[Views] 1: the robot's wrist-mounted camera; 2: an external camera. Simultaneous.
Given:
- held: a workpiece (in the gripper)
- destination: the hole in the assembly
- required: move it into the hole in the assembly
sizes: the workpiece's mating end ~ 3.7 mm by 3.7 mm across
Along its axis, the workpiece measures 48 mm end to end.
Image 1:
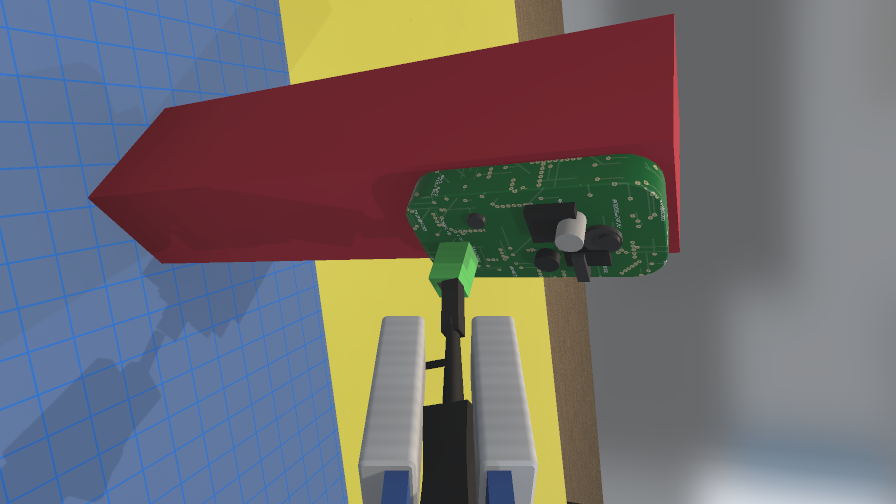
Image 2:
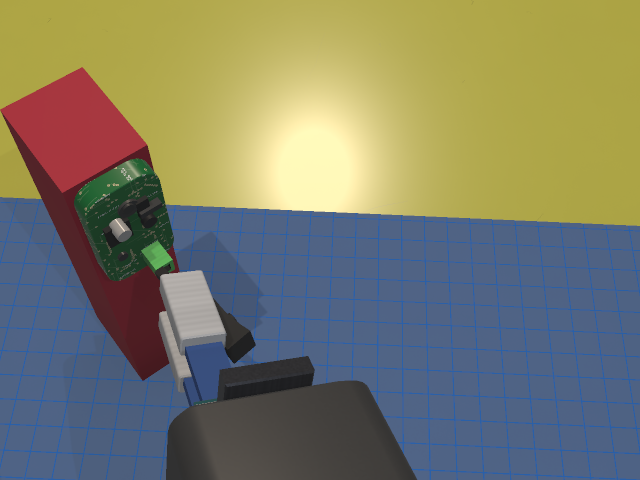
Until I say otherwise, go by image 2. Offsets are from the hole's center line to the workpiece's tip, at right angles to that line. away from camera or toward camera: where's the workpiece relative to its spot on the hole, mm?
toward camera, 2.6 mm

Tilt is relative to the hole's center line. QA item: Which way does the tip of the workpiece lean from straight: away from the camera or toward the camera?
The tip leans 12° away from the camera.

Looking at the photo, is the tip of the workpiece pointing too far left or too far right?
It's pointing too far left.

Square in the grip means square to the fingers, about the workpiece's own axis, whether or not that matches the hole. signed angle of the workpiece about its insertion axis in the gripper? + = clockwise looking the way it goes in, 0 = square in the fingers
-22°

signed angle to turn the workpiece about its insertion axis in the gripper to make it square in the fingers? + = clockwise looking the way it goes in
+22°

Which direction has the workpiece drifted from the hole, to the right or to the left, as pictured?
It has drifted to the left.

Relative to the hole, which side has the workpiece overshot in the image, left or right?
Left

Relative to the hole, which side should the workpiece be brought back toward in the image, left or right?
Right
